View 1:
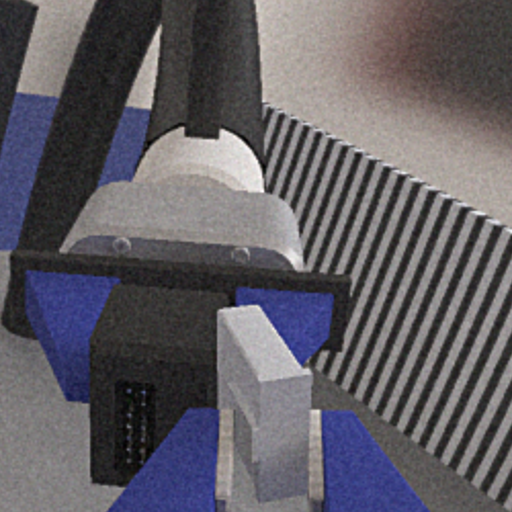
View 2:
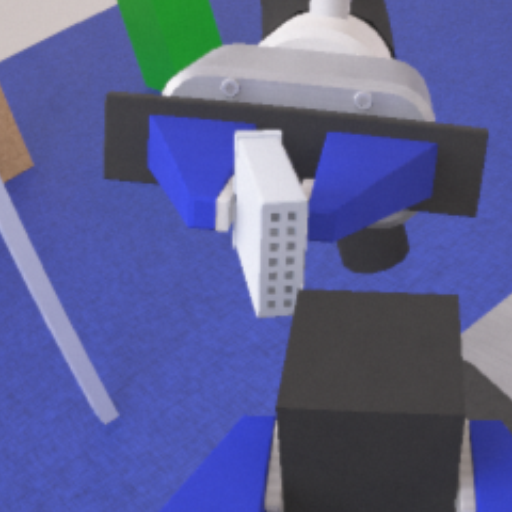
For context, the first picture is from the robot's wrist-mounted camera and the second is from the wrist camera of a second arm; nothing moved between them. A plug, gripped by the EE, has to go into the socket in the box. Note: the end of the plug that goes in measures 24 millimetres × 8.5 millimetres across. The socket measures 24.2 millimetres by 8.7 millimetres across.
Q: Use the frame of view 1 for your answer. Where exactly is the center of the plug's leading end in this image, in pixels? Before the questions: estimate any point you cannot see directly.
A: x=237, y=360

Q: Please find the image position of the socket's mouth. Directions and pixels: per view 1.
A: x=134, y=431

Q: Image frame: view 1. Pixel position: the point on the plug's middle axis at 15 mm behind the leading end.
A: x=260, y=399

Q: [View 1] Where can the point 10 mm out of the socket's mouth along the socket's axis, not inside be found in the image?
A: x=128, y=457

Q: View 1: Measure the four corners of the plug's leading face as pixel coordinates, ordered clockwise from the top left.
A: x=216, y=308, x=259, y=303, x=257, y=407, x=217, y=414

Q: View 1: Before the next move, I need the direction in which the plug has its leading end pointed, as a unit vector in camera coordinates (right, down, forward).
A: [-0.33, -0.39, 0.86]

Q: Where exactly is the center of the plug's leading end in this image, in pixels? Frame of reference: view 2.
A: x=282, y=261

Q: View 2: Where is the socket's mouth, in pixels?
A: x=395, y=372

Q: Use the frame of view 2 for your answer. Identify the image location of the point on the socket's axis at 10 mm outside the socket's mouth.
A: x=396, y=339

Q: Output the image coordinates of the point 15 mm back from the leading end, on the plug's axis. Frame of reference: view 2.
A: x=267, y=220

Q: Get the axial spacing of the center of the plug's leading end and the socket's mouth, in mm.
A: 3.8

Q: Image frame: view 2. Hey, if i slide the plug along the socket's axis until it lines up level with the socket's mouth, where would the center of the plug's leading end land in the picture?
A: x=279, y=273

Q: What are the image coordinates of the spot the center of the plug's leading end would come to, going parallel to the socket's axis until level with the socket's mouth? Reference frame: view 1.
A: x=238, y=351

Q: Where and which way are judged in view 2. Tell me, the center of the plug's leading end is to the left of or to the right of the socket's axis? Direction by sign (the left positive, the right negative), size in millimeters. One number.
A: +22.8

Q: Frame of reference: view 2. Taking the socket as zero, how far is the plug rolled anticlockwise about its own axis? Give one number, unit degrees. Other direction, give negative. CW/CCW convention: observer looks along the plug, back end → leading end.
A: +5

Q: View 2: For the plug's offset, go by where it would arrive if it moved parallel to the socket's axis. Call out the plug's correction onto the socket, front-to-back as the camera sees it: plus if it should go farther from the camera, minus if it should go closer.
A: +19.1 mm

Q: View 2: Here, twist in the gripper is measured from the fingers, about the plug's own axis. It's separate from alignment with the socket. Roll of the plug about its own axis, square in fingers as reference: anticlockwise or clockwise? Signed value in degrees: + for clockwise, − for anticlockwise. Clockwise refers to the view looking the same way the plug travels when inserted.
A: 0

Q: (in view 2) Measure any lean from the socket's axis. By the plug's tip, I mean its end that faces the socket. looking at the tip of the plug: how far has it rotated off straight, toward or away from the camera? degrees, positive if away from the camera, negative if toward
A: -3°

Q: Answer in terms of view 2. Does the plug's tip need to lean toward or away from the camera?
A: It needs to lean away from the camera.

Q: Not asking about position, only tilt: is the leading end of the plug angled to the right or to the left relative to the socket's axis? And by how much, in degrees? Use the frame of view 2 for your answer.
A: 18° right

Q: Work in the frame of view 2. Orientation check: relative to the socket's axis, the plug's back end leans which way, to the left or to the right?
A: Left
